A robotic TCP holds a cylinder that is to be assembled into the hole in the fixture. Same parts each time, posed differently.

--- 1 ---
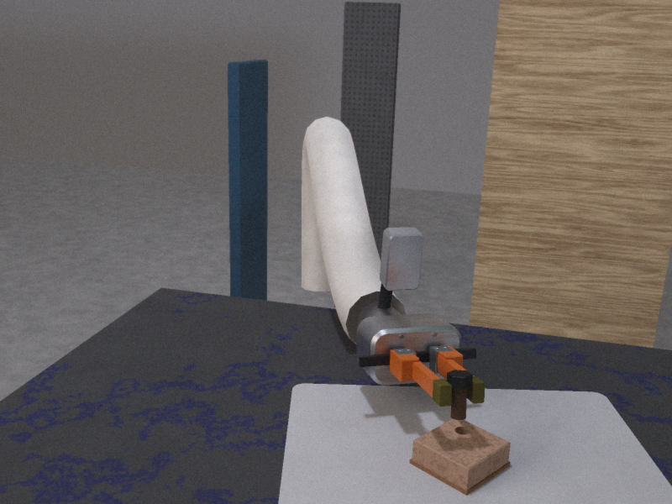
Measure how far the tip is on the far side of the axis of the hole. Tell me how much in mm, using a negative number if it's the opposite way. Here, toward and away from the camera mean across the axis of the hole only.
-24.5

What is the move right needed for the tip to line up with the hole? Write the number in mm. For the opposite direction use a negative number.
+4.5
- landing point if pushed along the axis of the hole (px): (455, 444)
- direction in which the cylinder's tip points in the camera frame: [0.00, 0.99, 0.16]

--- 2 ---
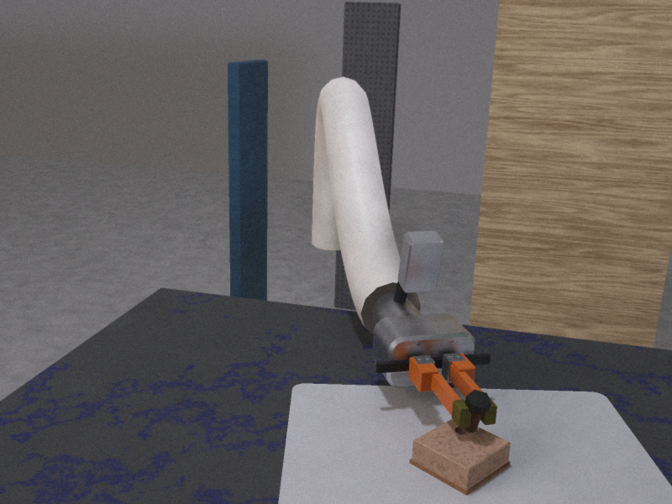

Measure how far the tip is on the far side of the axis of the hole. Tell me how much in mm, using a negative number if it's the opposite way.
+2.7

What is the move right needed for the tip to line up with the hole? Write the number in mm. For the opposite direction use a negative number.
-6.0
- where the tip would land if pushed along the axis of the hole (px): (469, 430)
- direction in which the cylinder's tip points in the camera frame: [-0.09, 0.77, 0.63]

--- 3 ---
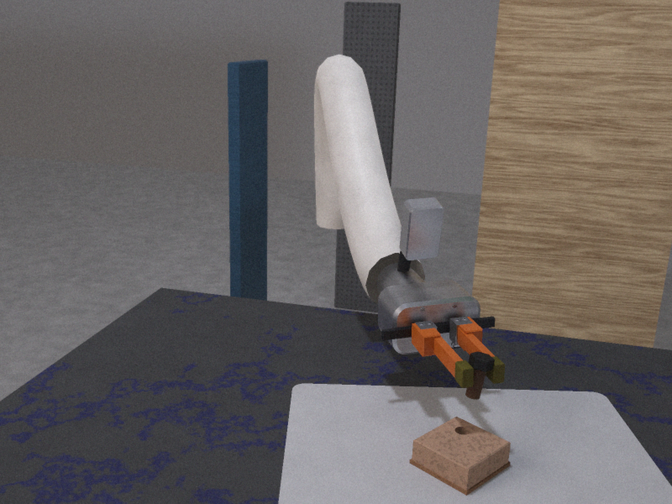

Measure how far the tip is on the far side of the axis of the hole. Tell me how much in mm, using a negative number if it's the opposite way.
+8.5

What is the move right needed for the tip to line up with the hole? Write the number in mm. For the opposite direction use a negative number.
-5.7
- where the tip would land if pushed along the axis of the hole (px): (469, 426)
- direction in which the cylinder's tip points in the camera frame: [-0.18, 0.95, 0.25]

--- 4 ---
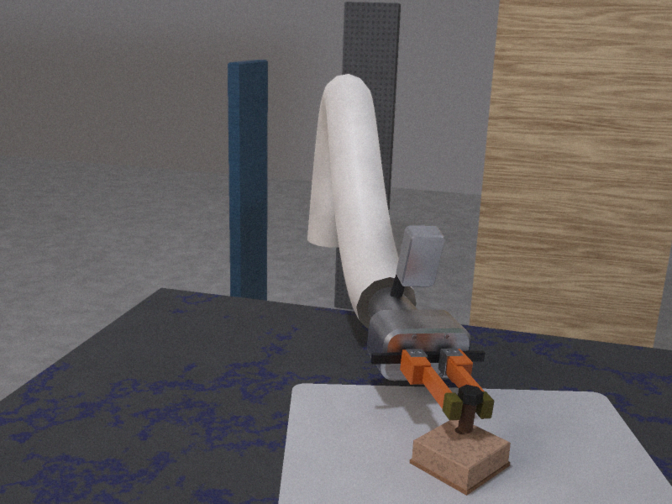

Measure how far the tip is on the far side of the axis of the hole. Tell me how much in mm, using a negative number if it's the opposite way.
-3.9

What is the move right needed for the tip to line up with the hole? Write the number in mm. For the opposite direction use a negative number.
-2.1
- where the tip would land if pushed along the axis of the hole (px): (464, 433)
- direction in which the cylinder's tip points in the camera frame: [-0.09, 0.95, 0.29]

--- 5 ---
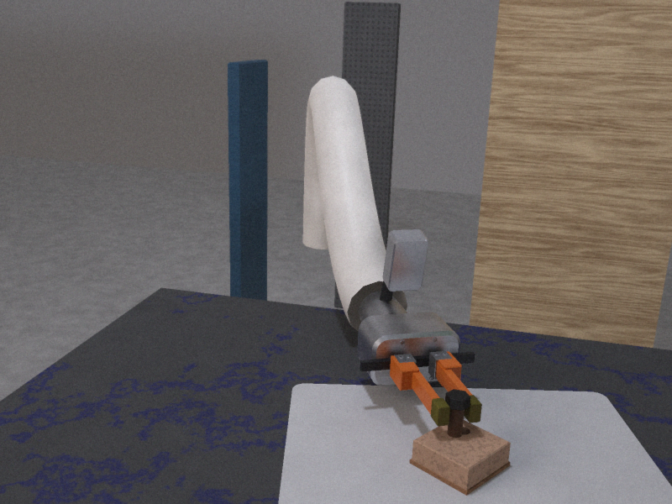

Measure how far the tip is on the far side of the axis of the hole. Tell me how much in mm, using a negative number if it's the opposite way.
-7.4

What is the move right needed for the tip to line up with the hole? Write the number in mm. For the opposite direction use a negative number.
+6.5
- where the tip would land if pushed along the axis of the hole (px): (454, 434)
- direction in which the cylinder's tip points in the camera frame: [-0.03, 0.95, 0.30]

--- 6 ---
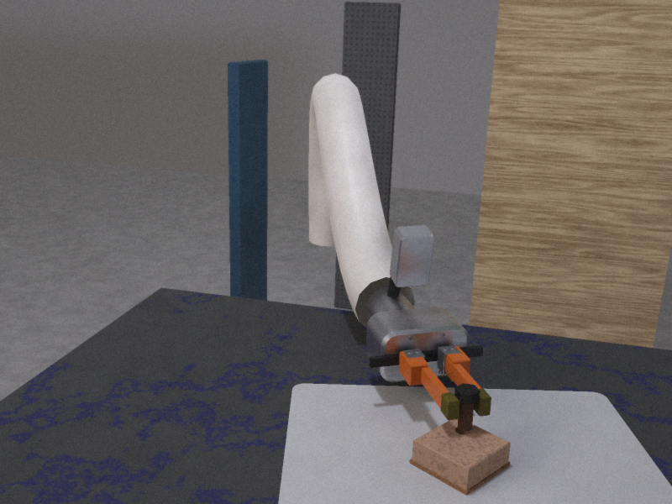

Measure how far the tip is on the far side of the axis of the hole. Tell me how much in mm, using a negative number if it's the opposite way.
+0.8

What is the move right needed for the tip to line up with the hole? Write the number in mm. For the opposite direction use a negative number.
-1.7
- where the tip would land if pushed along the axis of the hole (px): (464, 430)
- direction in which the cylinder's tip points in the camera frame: [-0.01, 0.95, 0.30]

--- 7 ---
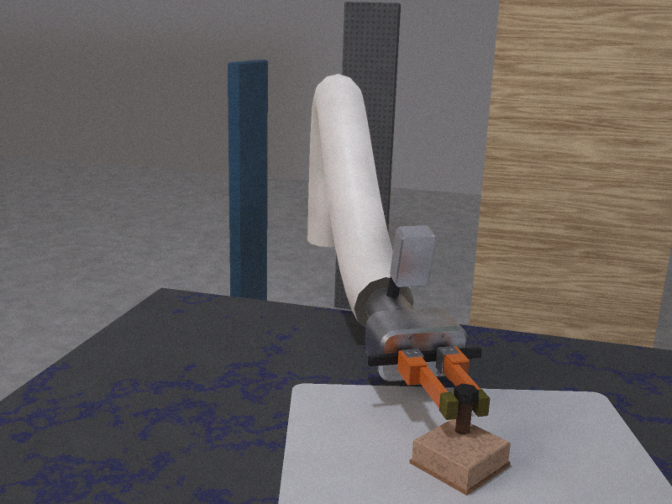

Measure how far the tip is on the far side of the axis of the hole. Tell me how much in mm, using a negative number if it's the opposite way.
0.0

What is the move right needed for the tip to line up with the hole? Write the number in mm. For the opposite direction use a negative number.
0.0
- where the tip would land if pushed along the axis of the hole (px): (462, 430)
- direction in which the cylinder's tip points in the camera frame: [-0.03, 0.95, 0.30]

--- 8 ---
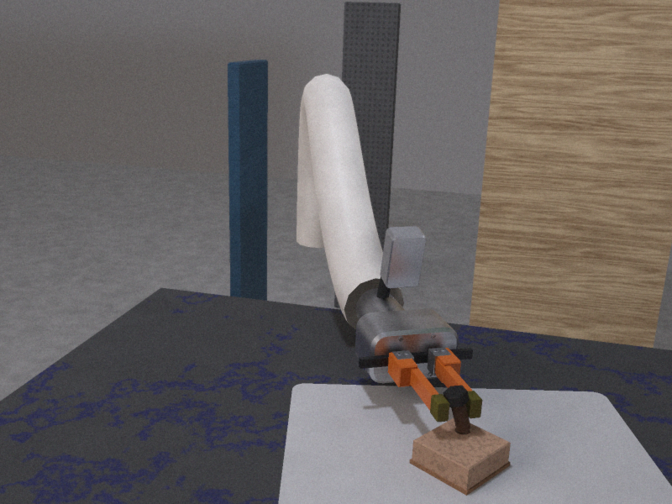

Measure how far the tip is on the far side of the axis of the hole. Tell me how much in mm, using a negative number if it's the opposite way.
-1.8

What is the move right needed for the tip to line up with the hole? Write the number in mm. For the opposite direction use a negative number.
-0.6
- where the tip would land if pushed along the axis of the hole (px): (463, 431)
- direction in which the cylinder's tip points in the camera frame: [0.25, 0.90, 0.35]
